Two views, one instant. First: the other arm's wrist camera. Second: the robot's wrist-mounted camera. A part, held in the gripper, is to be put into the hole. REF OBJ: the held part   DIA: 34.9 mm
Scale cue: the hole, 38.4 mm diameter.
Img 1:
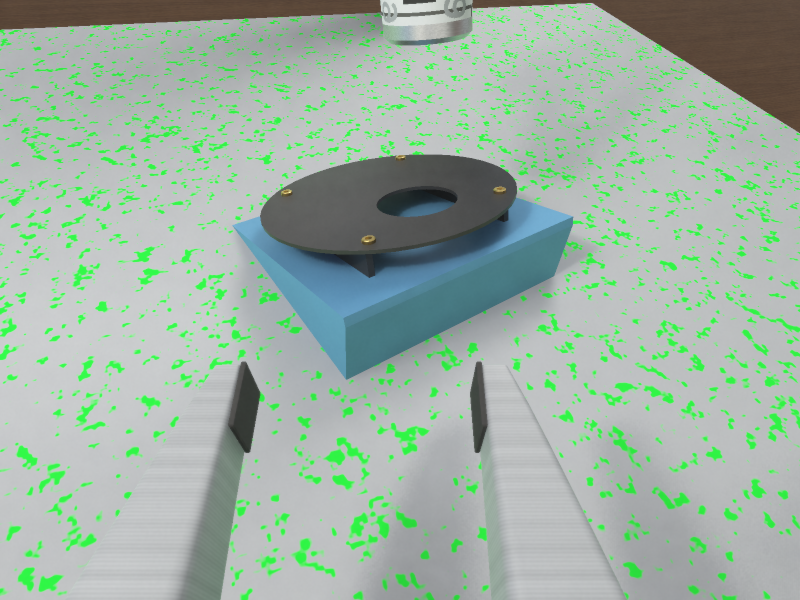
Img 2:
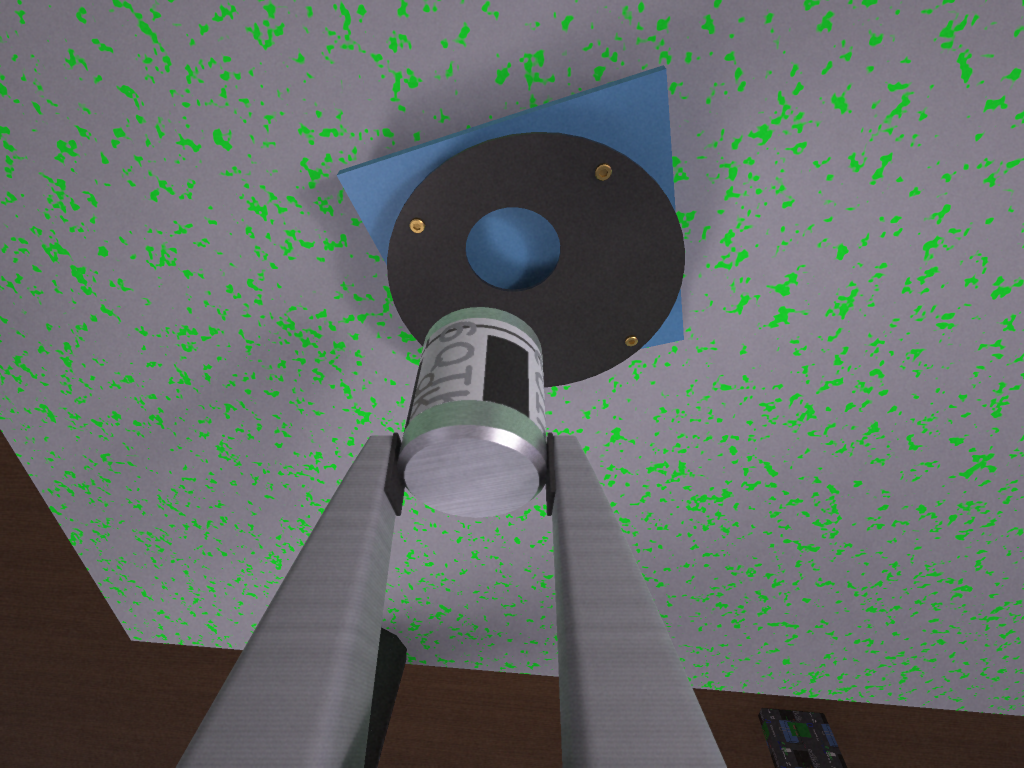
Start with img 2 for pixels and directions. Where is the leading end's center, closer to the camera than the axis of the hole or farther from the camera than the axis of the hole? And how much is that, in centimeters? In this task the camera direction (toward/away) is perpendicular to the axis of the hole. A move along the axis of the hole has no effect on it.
0.76 cm closer
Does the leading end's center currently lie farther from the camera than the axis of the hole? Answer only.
no
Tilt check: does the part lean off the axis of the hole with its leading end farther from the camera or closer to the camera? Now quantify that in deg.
2.1 degrees farther
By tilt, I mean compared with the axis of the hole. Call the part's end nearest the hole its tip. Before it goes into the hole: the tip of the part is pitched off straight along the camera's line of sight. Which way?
Away from the lens
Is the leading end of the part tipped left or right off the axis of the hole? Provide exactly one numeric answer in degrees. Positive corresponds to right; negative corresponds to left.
+0.8
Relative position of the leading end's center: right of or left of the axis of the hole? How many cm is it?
0.92 cm left
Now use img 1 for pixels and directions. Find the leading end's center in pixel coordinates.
(428, 38)
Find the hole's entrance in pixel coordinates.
(416, 200)
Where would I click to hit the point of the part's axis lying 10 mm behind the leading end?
(426, 9)
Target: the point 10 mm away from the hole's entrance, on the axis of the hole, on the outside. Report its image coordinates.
(414, 179)
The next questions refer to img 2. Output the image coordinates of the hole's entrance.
(513, 252)
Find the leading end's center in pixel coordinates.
(483, 351)
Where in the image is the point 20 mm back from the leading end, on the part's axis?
(479, 399)
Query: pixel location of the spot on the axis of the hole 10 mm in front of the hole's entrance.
(513, 266)
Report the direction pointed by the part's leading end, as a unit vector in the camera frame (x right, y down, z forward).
[0.01, -0.69, 0.72]
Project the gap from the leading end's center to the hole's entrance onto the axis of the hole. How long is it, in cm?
6.83 cm
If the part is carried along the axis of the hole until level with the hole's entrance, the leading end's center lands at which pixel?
(490, 234)
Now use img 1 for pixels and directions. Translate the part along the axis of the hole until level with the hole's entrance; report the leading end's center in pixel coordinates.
(440, 201)
